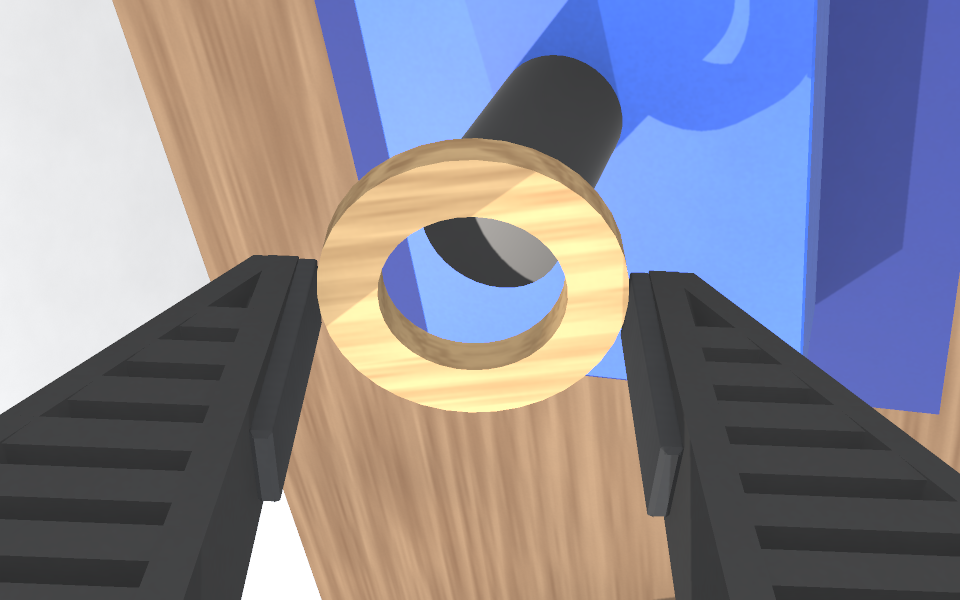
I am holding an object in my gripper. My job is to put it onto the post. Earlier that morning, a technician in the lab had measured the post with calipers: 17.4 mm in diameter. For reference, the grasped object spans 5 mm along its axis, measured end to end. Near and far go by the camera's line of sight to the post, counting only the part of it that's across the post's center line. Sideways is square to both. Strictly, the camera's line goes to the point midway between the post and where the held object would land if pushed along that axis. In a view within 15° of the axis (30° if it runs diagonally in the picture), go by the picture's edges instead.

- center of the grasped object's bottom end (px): (473, 271)
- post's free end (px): (490, 225)
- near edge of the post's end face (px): (523, 171)
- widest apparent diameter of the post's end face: 151 px
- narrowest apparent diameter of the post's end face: 119 px
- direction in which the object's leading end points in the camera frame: [0.02, -0.60, 0.80]
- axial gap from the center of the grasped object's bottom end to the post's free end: 5.5 mm
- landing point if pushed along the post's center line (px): (489, 246)

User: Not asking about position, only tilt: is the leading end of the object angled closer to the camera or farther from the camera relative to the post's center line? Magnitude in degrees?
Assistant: farther, 9°

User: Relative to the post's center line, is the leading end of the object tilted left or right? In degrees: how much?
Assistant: left, 16°

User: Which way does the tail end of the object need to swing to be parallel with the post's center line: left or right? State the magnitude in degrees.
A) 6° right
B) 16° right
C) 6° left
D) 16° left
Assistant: D

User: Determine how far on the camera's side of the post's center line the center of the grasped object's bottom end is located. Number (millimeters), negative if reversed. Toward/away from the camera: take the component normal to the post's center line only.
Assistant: -2.7

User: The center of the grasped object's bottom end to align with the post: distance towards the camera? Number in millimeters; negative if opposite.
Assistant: 2.7
